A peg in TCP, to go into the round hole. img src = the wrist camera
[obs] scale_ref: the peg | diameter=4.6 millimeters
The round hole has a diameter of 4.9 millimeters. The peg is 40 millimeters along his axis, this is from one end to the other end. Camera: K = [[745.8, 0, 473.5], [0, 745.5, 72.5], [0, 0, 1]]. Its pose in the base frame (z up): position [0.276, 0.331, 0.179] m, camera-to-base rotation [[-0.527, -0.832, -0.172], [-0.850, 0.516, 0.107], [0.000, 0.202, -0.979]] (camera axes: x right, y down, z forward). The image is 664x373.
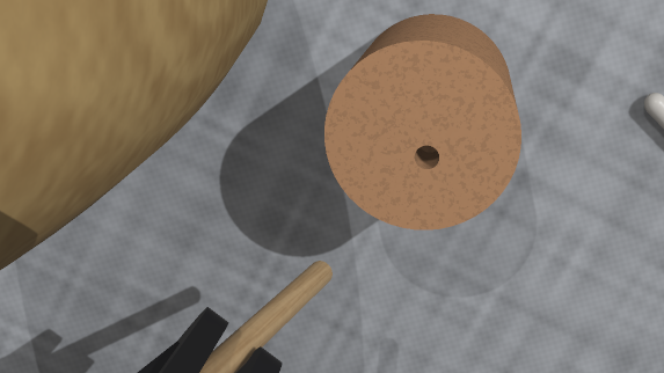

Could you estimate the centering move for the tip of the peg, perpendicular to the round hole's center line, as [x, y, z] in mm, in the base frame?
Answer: [6.0, -26.5, 0.0]
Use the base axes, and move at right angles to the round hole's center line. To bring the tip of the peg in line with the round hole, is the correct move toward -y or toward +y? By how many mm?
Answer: 26.5 mm -y
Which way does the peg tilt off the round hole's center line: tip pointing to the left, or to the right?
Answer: right
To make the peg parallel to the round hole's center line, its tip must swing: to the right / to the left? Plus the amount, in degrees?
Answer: 13° left
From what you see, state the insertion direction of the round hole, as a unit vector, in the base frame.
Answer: [0.00, 0.00, -1.00]
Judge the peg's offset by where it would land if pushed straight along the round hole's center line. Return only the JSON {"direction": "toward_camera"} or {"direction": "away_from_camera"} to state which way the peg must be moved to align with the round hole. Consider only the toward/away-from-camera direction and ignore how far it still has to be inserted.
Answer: {"direction": "toward_camera"}
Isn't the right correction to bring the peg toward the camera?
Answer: Yes
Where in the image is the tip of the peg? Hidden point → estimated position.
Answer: [320, 272]
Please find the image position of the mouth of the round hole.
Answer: [426, 157]
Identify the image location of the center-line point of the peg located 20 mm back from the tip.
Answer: [268, 320]
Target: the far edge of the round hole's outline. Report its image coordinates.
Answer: [423, 168]
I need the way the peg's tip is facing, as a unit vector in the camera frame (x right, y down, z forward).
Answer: [0.22, -0.13, 0.97]
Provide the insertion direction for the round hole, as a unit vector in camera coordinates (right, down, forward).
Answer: [0.00, -0.20, 0.98]
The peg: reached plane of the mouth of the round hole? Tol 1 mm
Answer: no
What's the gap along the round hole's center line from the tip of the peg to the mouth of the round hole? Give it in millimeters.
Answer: 10.3 mm
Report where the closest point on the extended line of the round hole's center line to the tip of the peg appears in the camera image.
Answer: [423, 175]
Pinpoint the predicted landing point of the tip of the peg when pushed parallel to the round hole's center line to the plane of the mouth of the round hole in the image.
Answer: [331, 248]
